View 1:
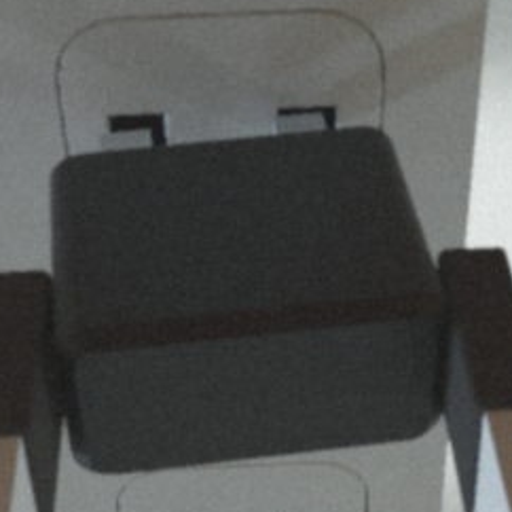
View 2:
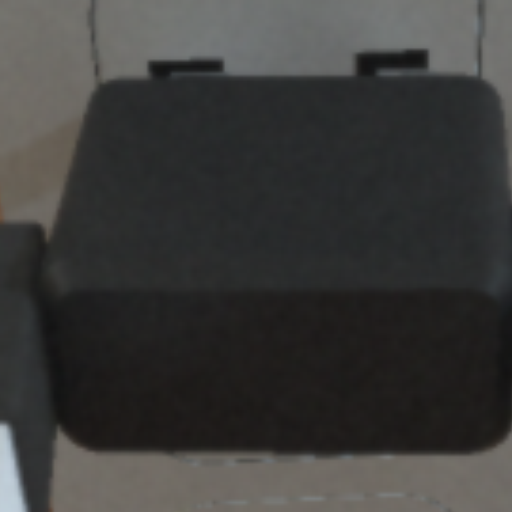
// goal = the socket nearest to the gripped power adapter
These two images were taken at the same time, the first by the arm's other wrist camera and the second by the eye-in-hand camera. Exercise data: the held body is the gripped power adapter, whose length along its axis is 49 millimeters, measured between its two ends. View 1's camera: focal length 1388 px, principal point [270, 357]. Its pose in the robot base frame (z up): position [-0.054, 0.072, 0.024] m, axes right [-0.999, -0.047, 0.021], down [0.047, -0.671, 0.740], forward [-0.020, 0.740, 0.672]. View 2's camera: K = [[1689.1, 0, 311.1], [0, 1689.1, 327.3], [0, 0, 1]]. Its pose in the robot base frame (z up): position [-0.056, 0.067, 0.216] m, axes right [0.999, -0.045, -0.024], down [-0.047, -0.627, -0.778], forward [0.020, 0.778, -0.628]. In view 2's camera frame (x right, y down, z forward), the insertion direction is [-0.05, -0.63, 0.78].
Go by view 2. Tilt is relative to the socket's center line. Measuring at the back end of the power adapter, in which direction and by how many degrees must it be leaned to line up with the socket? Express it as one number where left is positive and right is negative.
-5°

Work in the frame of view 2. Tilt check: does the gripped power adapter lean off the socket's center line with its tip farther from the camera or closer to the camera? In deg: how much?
Farther, 1°
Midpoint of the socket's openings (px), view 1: [223, 129]
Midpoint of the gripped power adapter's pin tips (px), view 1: [211, 134]
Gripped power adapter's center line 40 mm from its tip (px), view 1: [249, 343]
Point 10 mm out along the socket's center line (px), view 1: [225, 173]
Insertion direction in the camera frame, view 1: [-0.05, -0.67, 0.74]
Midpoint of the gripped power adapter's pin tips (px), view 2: [304, 85]
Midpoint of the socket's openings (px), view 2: [289, 78]
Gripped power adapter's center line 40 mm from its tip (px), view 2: [284, 312]
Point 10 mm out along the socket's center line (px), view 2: [292, 128]
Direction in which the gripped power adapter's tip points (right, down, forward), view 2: [0.04, -0.61, 0.79]
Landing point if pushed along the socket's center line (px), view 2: [303, 79]
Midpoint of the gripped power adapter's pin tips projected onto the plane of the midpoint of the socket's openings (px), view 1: [211, 128]
